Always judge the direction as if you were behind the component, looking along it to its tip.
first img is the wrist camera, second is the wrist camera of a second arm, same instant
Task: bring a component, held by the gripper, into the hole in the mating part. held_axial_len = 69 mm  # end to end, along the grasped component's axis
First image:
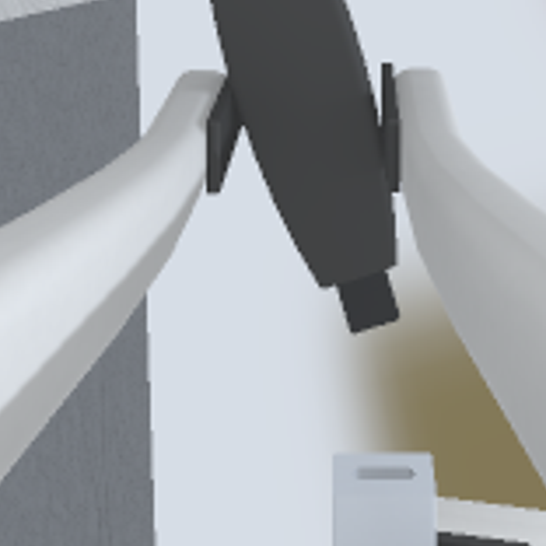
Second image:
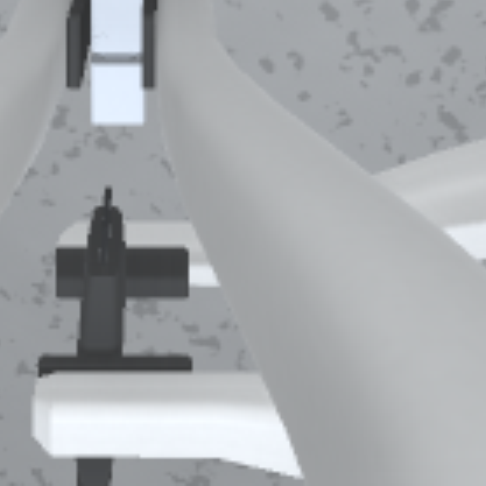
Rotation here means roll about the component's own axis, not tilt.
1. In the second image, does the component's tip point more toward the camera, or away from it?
toward
